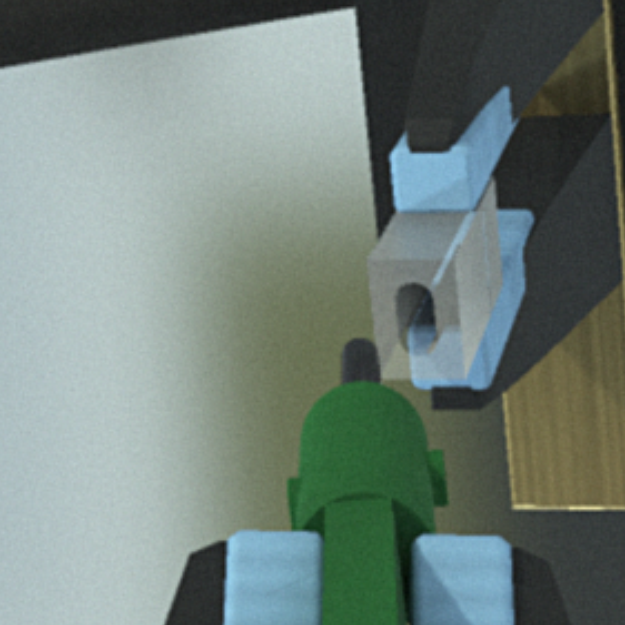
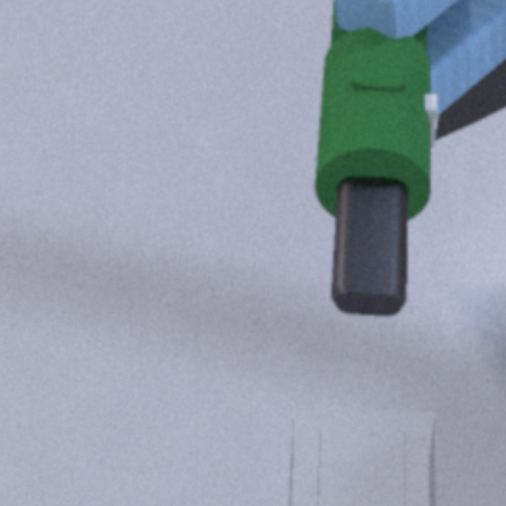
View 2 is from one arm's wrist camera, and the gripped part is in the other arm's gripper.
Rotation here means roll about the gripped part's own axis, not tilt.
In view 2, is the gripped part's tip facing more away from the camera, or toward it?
Toward
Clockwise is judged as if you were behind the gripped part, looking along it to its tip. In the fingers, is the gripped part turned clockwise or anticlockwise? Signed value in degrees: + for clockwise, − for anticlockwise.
-8
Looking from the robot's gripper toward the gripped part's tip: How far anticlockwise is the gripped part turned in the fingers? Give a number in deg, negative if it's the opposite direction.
+8
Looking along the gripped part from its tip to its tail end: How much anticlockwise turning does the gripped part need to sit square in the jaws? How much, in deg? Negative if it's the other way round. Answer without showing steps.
+8
